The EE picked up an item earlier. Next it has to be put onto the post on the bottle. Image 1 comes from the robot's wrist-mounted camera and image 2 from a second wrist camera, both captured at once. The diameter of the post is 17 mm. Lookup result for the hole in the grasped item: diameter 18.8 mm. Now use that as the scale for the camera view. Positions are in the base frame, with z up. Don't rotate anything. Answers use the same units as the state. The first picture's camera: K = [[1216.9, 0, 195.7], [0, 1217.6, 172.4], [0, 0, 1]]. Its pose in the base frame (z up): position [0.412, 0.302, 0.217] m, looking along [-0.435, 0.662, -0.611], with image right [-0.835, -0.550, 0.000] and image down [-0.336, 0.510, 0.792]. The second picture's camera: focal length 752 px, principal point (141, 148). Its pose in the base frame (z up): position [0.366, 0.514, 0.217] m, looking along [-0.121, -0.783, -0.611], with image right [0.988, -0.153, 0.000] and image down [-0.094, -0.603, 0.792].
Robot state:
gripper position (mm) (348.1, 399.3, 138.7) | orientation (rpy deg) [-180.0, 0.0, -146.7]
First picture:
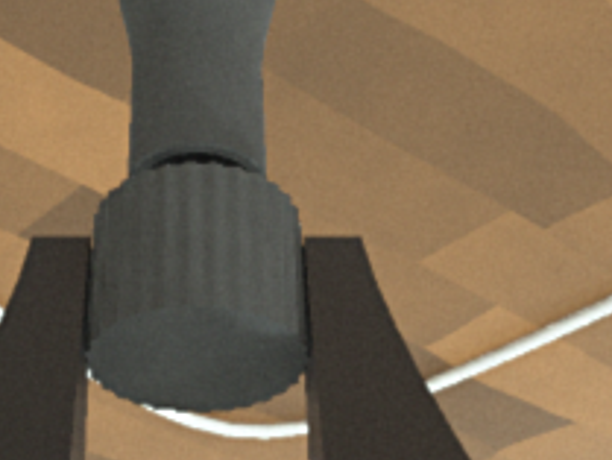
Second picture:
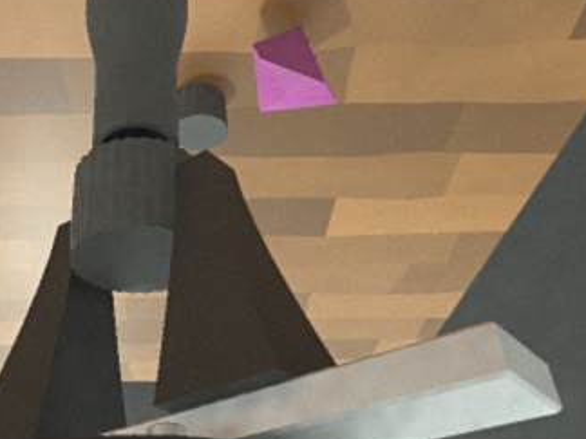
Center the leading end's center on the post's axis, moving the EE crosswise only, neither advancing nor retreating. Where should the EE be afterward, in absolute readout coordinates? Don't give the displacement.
(347.6, 399.9, 138.7)
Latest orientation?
[-180.0, 0.0, -146.7]
